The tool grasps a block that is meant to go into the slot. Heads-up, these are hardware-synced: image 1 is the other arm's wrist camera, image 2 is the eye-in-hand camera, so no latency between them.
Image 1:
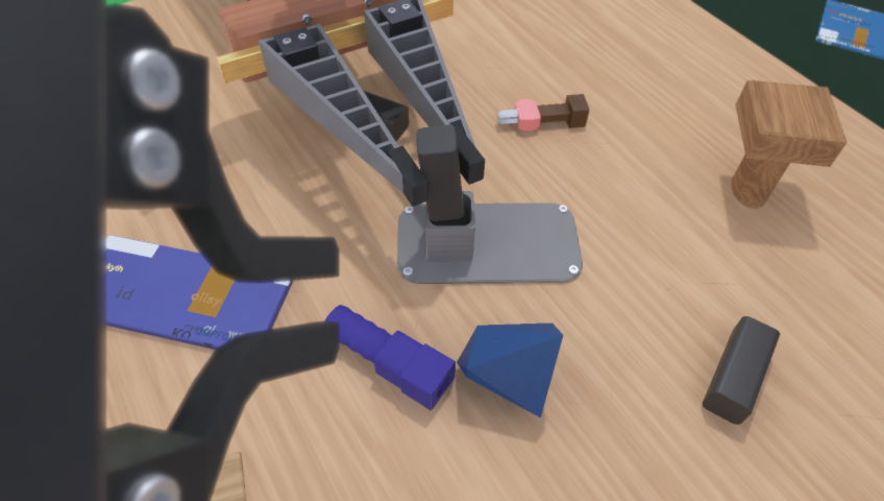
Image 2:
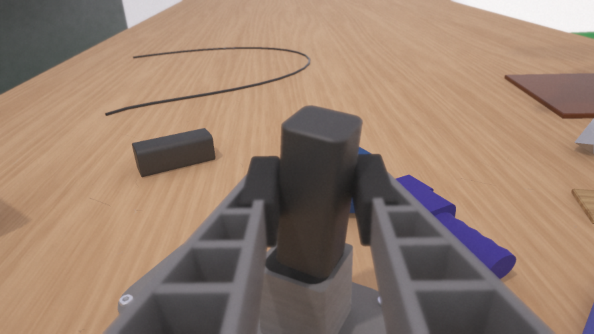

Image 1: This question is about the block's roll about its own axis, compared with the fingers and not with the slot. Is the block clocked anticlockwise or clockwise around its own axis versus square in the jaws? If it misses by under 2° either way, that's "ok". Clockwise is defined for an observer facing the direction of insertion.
Clockwise
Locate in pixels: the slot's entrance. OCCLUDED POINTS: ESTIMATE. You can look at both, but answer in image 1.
(450, 209)
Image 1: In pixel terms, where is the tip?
(445, 207)
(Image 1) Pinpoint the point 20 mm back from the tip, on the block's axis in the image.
(441, 176)
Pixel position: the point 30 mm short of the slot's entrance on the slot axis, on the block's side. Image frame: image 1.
(451, 164)
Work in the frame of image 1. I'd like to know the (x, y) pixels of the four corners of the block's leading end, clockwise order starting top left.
(428, 196), (461, 192), (464, 218), (429, 221)
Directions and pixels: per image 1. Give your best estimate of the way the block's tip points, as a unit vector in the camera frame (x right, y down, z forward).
[0.10, 0.62, 0.78]
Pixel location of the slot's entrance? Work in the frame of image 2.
(304, 256)
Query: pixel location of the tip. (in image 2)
(310, 253)
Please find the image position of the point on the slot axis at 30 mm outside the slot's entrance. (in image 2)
(302, 166)
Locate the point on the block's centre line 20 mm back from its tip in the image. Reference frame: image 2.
(316, 197)
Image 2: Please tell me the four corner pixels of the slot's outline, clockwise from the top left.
(291, 230), (348, 247), (320, 288), (258, 267)
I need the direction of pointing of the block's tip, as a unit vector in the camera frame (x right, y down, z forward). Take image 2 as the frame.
[-0.05, 0.86, 0.51]
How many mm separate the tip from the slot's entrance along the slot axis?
1.9 mm
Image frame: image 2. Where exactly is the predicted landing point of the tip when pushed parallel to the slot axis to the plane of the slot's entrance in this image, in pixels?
(311, 258)
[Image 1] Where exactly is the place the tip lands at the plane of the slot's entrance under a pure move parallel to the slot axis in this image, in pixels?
(445, 209)
